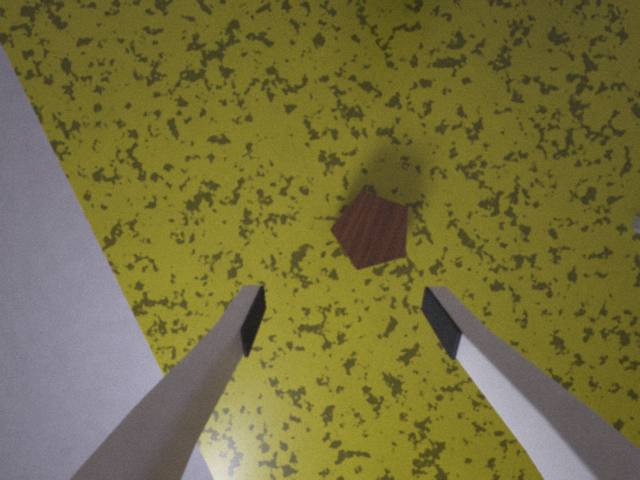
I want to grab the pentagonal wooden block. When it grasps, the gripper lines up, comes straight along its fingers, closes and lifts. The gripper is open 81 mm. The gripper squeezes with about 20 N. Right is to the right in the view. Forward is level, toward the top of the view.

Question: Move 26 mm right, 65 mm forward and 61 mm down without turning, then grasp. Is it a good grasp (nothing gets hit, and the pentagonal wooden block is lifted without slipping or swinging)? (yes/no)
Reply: no
